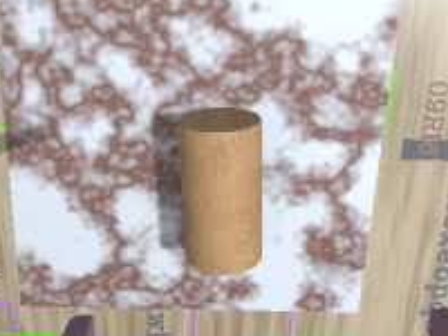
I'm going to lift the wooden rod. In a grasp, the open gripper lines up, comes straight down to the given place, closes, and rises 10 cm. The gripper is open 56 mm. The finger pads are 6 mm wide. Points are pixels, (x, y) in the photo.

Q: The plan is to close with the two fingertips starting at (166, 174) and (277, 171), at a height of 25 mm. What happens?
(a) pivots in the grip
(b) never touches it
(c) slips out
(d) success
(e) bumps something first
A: d
